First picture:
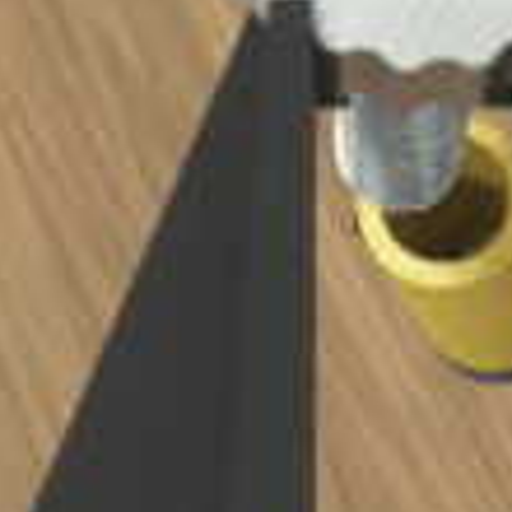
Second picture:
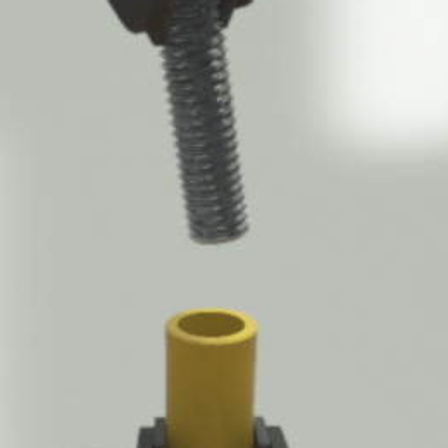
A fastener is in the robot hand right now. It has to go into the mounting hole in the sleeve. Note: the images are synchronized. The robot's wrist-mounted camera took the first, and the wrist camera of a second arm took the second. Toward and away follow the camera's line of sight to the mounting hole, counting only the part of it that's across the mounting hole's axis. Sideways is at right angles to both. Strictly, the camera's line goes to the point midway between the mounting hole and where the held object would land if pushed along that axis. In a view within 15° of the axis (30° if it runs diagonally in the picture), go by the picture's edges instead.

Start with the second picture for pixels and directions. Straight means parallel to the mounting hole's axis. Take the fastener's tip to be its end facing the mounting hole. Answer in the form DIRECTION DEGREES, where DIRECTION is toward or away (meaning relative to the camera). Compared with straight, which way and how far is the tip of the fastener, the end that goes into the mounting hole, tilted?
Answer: away 6
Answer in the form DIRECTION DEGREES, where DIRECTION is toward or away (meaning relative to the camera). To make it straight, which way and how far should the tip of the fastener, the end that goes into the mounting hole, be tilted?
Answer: toward 6
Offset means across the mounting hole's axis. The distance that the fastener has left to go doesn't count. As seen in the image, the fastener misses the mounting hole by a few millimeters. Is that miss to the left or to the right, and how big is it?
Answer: To the right, 1.3 mm
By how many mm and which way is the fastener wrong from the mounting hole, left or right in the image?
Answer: 1.3 mm right
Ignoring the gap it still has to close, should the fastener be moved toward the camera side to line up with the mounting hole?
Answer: Yes
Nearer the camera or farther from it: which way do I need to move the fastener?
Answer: Nearer the camera.
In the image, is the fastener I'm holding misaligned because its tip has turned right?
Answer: Yes
